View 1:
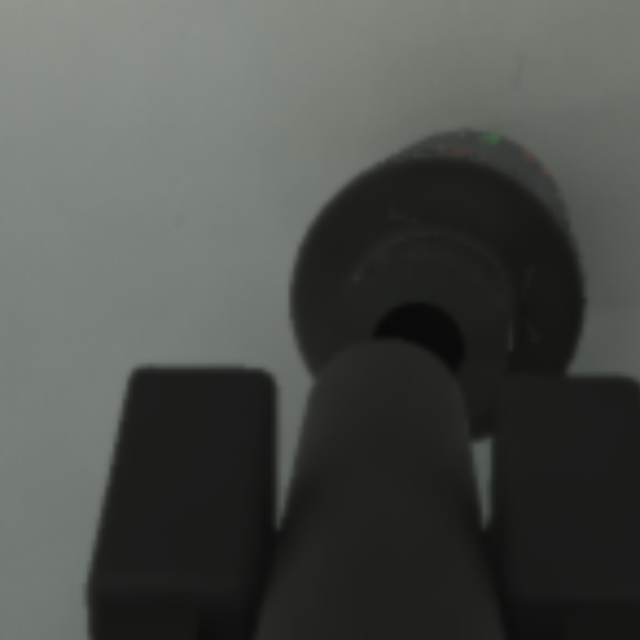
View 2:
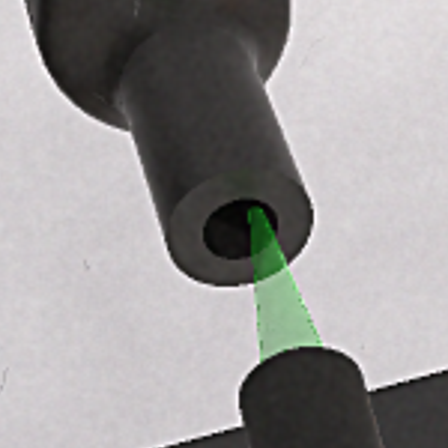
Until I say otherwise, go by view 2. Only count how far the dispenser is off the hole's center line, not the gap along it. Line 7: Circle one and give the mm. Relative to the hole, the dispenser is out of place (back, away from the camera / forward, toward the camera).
Forward, toward the camera, 1 mm
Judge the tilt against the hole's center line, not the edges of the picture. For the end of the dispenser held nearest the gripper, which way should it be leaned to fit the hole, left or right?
right
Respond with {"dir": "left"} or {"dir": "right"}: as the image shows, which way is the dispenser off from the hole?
{"dir": "right"}
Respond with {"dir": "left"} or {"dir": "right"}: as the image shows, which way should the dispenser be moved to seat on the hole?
{"dir": "left"}
